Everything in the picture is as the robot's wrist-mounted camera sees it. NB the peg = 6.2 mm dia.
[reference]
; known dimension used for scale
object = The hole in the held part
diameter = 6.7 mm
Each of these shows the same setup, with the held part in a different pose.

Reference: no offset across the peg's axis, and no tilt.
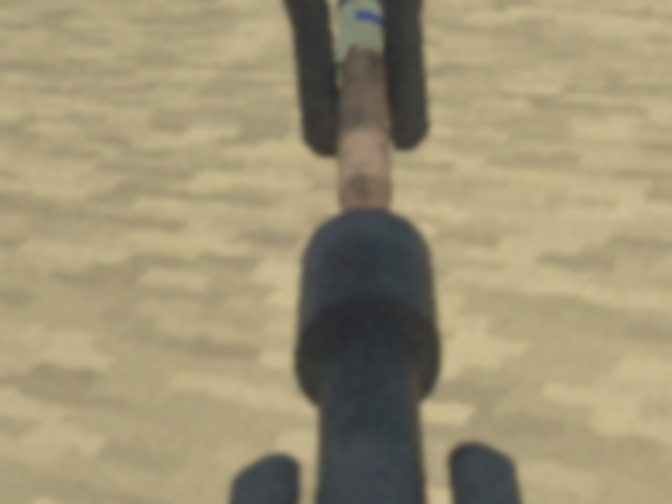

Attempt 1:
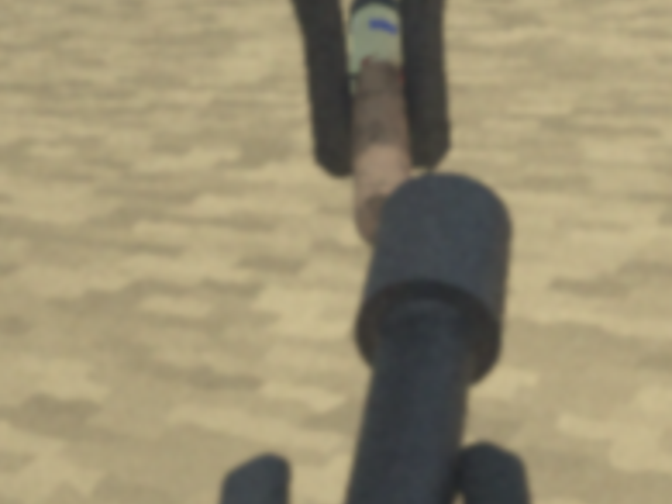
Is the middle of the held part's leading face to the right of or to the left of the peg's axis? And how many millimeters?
right, 6 mm
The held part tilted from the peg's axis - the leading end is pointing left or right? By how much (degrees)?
right, 10.8 degrees
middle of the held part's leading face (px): [446, 224]
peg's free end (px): [384, 221]
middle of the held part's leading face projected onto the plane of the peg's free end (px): [445, 216]

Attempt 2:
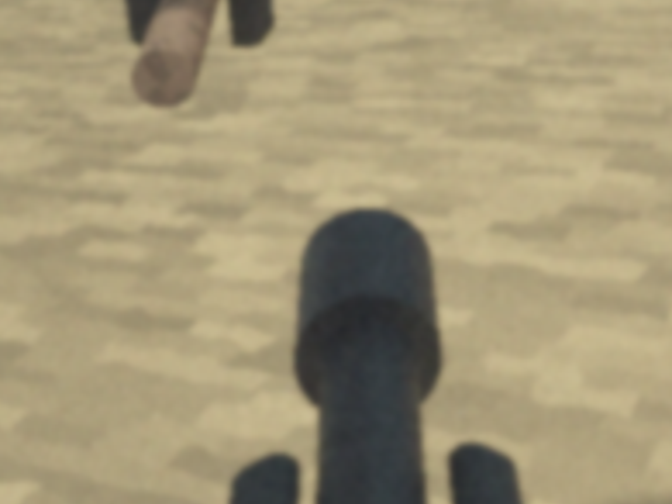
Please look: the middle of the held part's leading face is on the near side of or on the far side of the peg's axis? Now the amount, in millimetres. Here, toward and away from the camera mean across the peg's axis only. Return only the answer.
far side, 18 mm
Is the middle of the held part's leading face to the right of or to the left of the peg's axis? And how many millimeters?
right, 22 mm
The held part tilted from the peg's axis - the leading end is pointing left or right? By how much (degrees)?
0.0 degrees
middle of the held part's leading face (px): [366, 265]
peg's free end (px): [163, 79]
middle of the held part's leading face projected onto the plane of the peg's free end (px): [366, 264]

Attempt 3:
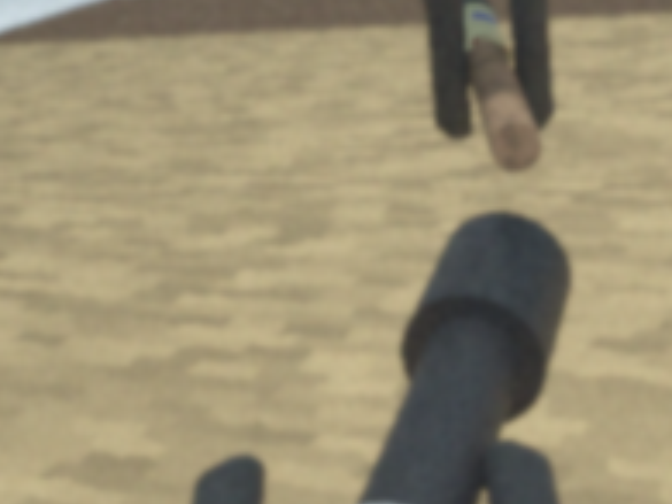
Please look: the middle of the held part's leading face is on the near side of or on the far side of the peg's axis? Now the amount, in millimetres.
far side, 3 mm
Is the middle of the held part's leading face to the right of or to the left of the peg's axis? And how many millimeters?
left, 5 mm
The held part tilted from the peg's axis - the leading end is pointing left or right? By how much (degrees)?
right, 18.4 degrees
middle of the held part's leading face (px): [506, 269]
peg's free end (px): [516, 147]
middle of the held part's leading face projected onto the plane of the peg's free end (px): [483, 179]
